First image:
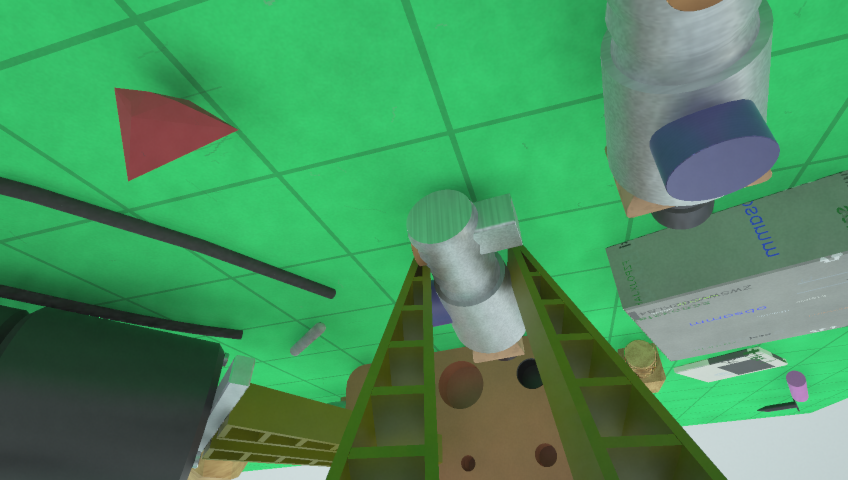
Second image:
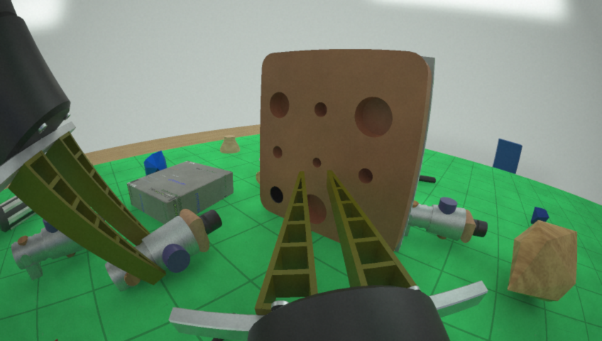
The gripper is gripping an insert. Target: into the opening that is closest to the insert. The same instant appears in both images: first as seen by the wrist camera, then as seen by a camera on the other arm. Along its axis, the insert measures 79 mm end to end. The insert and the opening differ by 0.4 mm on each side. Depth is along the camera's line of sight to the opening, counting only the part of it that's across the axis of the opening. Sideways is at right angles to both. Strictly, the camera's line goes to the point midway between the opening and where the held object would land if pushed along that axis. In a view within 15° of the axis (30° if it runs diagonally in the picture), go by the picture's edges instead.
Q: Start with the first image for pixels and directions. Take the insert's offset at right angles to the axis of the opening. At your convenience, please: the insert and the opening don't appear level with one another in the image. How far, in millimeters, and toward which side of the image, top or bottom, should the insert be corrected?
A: Toward the top, 3 mm

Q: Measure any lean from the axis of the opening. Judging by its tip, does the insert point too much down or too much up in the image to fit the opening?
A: down

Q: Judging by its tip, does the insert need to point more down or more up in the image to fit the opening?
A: up
